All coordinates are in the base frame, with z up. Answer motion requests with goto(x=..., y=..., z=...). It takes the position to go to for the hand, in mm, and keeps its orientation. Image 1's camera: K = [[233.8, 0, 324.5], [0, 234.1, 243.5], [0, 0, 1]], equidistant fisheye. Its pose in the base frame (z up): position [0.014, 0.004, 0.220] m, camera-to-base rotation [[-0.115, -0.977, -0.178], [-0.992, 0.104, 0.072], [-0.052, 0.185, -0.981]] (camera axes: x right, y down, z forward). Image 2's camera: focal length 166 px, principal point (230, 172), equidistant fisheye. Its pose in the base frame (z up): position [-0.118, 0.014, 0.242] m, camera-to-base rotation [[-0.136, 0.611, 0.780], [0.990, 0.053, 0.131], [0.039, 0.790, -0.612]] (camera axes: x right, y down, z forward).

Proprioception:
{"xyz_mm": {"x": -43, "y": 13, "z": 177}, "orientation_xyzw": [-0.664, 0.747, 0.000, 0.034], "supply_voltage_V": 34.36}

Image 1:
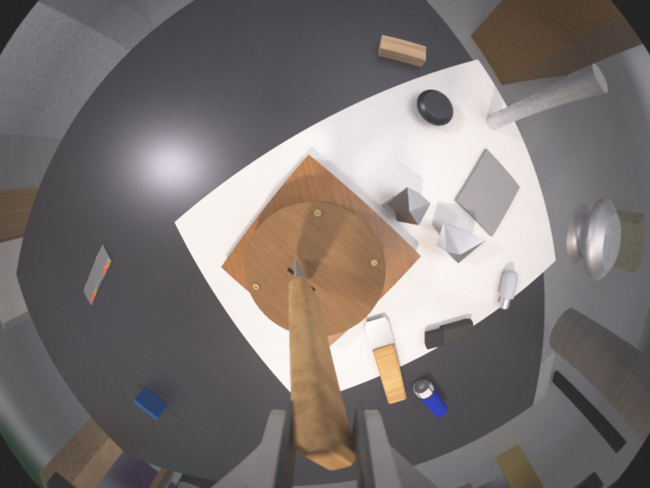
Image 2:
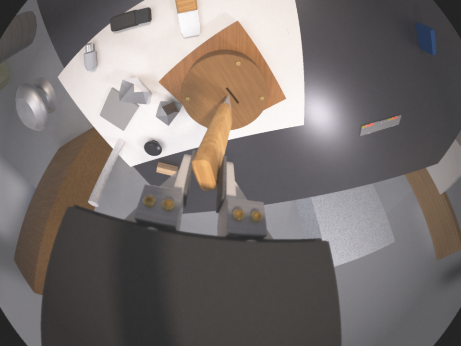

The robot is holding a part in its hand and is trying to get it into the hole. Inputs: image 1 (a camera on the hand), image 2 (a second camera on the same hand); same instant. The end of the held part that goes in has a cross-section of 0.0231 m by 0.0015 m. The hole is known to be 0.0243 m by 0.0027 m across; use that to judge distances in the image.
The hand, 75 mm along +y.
goto(x=-43, y=88, z=177)
